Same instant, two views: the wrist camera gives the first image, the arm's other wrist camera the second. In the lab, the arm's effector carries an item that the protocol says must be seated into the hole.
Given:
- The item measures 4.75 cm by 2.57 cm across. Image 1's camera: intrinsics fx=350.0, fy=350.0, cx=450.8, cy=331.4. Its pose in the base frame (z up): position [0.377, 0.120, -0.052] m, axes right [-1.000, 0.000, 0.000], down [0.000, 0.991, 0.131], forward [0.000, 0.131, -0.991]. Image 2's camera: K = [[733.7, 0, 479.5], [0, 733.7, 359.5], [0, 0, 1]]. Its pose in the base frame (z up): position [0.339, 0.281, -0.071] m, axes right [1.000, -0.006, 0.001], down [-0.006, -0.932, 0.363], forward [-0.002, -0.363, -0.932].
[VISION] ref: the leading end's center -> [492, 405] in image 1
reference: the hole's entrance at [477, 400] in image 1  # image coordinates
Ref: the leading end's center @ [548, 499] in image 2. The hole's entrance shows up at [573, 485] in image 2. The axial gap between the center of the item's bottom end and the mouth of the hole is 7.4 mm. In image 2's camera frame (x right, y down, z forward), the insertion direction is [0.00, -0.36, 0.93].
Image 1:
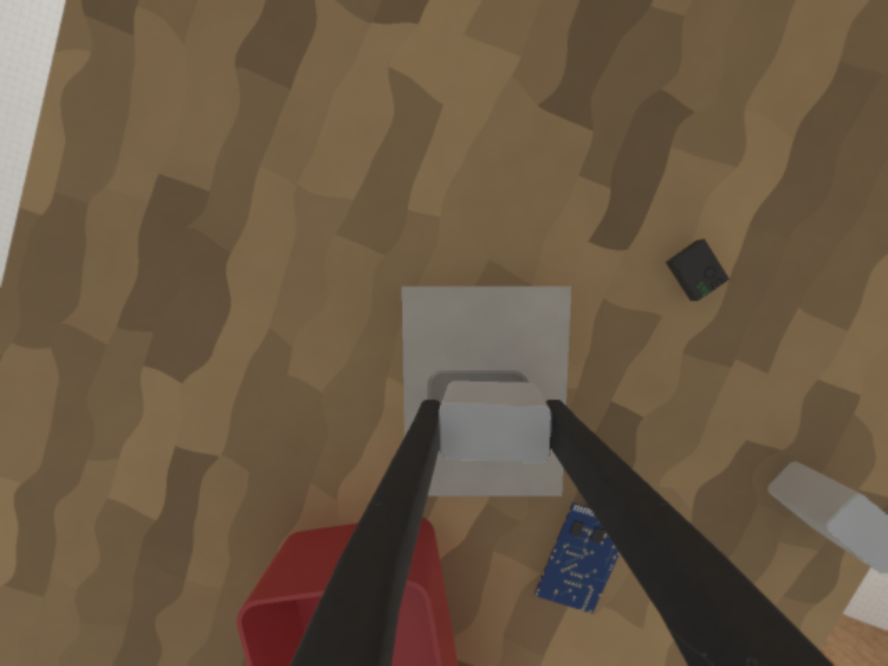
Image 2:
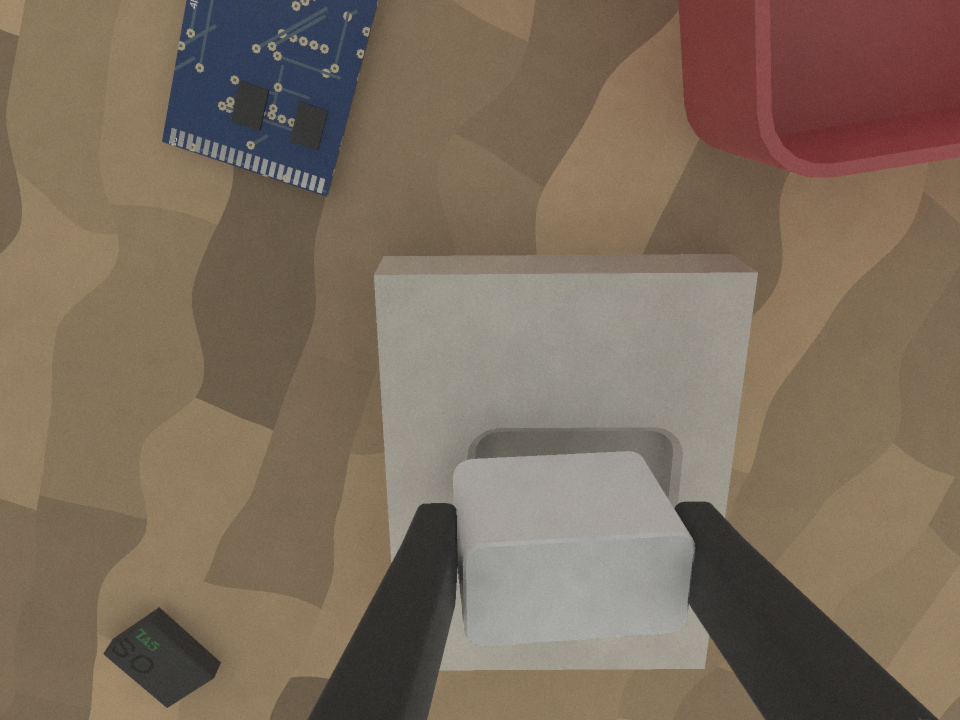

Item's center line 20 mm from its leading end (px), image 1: [493, 419]
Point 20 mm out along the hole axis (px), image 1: [480, 413]
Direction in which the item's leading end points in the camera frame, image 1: [0.09, -0.13, 0.99]
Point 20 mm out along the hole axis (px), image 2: [583, 529]
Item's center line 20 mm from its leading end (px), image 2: [564, 547]
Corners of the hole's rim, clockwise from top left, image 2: [474, 435], [677, 434], [667, 532], [475, 533]
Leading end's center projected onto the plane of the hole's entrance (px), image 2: [546, 484]
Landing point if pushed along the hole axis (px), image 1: [490, 400]
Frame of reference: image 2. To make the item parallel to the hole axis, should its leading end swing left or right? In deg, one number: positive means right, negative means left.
5.1
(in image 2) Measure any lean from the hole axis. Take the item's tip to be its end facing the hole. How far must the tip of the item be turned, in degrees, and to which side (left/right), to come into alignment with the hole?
5.1 degrees, right
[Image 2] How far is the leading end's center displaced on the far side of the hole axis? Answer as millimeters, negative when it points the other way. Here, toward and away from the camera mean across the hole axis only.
-2
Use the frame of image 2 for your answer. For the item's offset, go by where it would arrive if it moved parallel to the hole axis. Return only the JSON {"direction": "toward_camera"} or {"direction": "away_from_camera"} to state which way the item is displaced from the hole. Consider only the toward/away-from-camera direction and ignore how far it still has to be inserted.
{"direction": "toward_camera"}
